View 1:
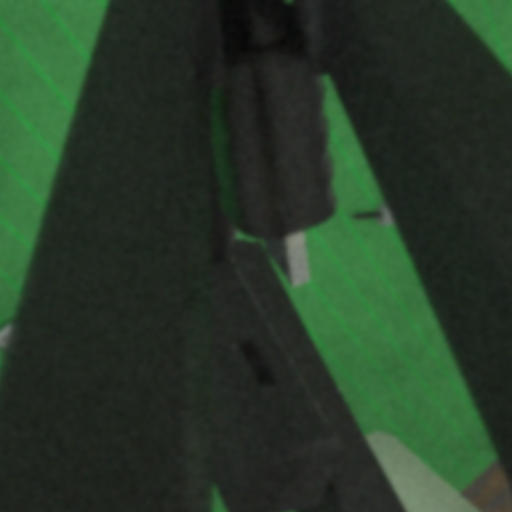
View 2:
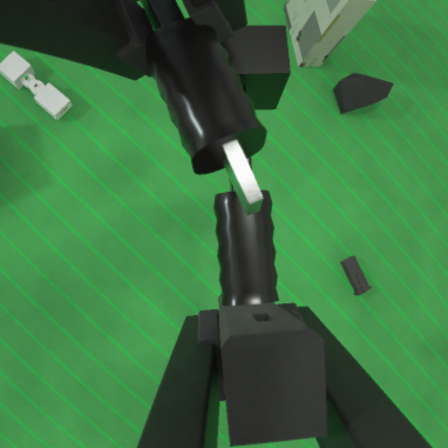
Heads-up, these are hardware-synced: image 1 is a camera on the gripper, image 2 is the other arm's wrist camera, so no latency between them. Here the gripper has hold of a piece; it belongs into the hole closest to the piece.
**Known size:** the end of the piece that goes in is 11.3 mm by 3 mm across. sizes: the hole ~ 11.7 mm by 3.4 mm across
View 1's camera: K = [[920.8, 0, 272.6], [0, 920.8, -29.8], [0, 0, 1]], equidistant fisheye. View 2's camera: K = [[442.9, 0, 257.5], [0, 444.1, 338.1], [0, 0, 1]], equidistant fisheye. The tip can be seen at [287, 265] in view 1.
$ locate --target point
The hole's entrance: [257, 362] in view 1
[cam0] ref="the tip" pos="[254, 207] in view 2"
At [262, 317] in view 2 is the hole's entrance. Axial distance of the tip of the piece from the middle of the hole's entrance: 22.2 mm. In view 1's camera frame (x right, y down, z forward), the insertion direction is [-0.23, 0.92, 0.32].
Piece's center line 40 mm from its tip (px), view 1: [256, 45]
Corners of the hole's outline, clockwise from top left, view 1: [236, 340], [253, 338], [279, 384], [261, 386]
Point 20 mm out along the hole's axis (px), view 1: [284, 276]
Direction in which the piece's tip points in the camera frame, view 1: [0.12, 0.93, 0.35]
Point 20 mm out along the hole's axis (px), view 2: [255, 218]
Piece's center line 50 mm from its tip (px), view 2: [168, 23]
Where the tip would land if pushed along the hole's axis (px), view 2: [262, 317]
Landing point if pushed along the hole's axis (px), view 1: [256, 361]

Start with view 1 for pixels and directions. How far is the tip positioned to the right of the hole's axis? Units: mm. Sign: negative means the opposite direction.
0

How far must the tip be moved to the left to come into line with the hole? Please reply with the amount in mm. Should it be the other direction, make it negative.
0

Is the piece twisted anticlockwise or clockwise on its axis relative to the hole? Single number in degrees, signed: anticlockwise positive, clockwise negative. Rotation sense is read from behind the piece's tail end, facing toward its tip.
0

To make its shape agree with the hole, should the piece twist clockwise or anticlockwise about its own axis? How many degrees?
0°

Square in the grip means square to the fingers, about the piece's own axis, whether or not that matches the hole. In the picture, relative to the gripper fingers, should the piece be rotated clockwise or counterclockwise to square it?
It should be rotated clockwise.

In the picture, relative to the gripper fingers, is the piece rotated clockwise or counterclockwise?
It's rotated counterclockwise.

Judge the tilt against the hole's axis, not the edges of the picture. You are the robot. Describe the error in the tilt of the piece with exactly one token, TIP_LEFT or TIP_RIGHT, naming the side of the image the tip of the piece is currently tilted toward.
TIP_RIGHT

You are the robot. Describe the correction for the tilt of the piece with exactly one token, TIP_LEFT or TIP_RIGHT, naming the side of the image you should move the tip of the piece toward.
TIP_LEFT

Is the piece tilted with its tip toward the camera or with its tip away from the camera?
It's tilted 5° with its tip away from the camera.

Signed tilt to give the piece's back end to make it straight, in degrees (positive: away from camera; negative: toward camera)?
+5°

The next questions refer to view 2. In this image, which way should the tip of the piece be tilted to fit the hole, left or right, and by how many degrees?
Left, 19 degrees

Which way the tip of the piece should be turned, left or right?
It should be turned to the left.

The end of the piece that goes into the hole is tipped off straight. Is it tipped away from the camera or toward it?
toward
